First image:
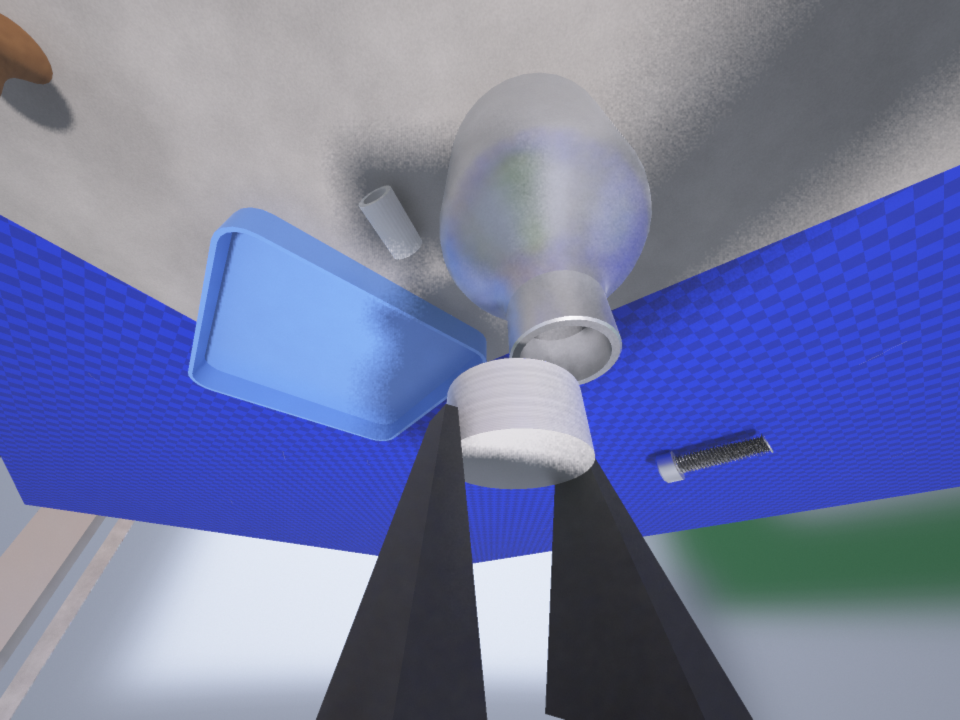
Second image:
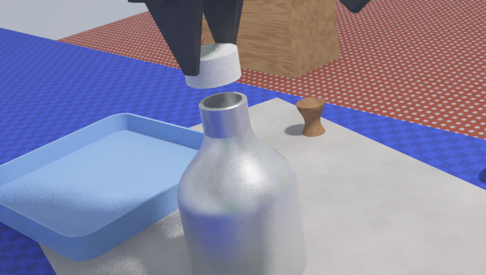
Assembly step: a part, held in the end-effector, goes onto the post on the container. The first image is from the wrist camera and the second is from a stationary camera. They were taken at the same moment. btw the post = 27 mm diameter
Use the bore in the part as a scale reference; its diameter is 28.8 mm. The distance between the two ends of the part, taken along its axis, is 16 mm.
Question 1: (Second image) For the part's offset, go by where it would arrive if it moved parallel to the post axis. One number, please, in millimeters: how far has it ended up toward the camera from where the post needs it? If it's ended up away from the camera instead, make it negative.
-13.4 mm
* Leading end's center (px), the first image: (513, 399)
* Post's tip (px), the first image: (564, 358)
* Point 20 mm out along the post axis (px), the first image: (579, 432)
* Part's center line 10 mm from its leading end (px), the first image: (515, 437)
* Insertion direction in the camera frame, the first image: [0.01, -0.77, 0.64]
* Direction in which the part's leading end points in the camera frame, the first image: [0.01, -0.77, 0.64]
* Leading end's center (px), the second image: (213, 78)
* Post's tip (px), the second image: (222, 100)
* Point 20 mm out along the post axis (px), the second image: (216, 66)
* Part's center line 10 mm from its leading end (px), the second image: (210, 62)
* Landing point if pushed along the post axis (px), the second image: (216, 93)
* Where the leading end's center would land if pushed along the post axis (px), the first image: (511, 370)
